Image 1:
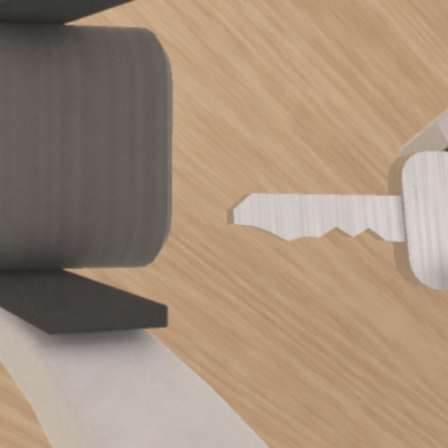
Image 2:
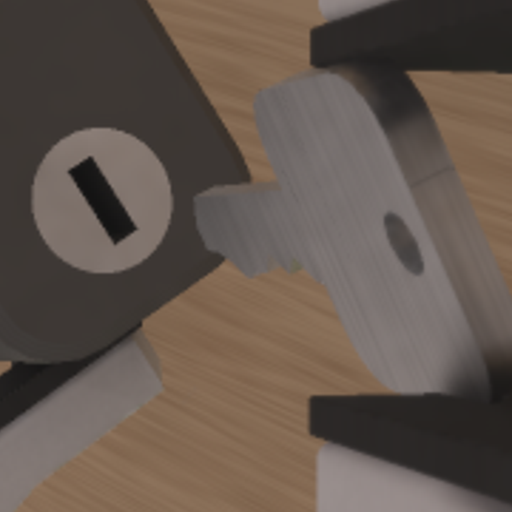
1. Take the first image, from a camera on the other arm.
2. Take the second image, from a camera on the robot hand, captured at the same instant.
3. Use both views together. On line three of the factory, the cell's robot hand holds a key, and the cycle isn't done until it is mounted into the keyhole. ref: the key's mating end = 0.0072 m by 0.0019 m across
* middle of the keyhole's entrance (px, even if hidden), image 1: (123, 181)
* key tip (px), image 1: (230, 217)
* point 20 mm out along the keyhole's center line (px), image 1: (246, 181)
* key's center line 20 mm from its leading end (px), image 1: (356, 218)
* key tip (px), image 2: (212, 232)
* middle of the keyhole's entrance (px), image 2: (102, 200)
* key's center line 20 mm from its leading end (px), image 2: (291, 232)
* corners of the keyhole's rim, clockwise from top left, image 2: (67, 171), (91, 155), (138, 229), (114, 245)
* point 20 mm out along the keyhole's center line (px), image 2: (174, 179)
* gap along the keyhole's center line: 18.1 mm
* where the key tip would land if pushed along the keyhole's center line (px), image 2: (143, 245)
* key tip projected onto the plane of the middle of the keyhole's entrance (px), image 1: (119, 218)
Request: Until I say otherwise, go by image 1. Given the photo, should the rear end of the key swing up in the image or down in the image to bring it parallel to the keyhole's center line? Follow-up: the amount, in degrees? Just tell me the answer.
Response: up, 1 degree
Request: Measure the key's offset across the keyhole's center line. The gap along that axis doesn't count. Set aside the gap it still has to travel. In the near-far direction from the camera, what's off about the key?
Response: It's too far from the camera.
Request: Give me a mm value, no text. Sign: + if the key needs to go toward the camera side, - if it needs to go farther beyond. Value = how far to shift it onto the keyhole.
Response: 1.4
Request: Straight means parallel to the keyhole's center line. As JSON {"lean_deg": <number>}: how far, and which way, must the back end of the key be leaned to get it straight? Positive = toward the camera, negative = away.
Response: {"lean_deg": -6}
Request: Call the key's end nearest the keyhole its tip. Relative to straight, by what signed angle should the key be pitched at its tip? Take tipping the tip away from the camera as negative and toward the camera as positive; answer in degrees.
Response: +6°
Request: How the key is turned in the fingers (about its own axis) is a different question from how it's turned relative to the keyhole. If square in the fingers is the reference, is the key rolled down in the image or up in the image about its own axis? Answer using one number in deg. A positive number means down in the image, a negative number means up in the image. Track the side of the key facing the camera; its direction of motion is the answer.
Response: 26
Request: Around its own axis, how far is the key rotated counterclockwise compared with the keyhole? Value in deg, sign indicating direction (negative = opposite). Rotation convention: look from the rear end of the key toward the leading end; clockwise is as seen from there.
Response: -8
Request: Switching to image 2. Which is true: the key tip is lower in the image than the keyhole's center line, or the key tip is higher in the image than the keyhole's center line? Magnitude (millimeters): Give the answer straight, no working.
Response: lower, 4.8 mm
